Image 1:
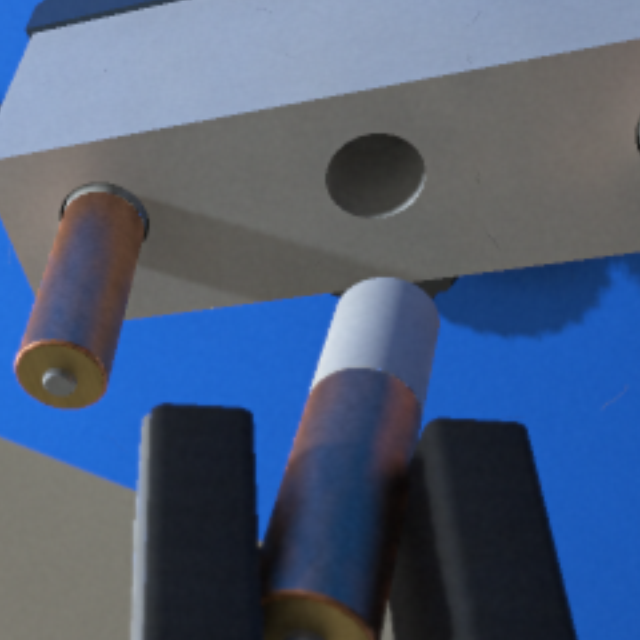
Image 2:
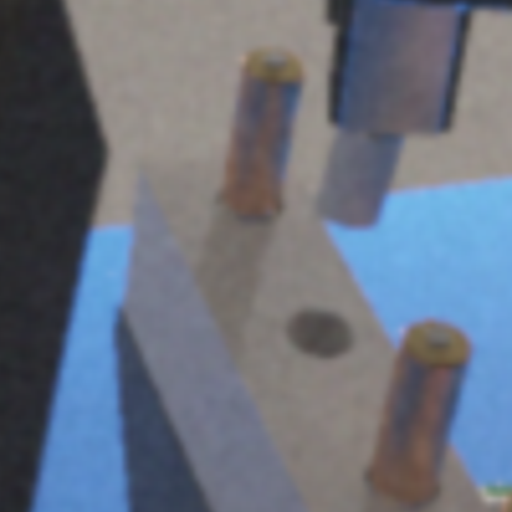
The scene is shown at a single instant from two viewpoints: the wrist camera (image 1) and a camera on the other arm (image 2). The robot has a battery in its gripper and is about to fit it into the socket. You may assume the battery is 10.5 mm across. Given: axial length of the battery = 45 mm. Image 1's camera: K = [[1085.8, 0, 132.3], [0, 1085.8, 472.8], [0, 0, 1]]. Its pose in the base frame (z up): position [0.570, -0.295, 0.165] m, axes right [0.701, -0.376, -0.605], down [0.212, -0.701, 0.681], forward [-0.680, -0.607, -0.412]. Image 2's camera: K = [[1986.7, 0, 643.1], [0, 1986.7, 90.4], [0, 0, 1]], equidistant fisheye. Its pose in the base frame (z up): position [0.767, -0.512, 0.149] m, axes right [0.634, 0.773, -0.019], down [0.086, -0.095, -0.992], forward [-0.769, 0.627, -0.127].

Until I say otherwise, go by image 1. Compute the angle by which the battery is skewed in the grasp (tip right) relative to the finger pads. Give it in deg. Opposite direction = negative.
+16

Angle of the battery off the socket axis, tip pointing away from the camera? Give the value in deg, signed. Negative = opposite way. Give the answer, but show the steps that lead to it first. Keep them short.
Tip at (386, 320)
30 mm back along its center line: (337, 516)
If it were straight, that would be at (388, 551)
The difference has a component of 30.0 px closer to the camera
At about 7.59 px/mm, that's 30.0 / 7.59 = 4.0 mm
Its tail end leans asin(4.0 / 30) = 8° that way, so its tip points farther from the camera
Answer: +8

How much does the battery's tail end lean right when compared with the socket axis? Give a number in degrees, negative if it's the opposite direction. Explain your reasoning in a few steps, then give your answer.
Tip at (386, 320)
30 mm back along its center line: (337, 516)
If it were straight, that would be at (388, 551)
The difference has a component of 50.7 px left
At about 12.28 px/mm, that's 50.7 / 12.28 = 4.1 mm
Its tail end leans asin(4.1 / 30) = 8° that way, so its tip points right
Answer: -8
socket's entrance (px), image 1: (375, 177)
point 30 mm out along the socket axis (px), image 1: (374, 346)
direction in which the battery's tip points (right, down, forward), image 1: [0.30, -0.64, 0.71]
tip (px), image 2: (346, 214)
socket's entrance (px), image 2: (320, 333)
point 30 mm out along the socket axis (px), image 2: (350, 188)
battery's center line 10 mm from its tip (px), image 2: (363, 157)
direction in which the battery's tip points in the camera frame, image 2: [-0.31, 0.88, 0.37]
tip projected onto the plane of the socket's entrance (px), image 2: (320, 338)
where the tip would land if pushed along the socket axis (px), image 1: (385, 178)

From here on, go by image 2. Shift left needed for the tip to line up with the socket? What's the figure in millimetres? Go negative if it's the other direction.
+0.3
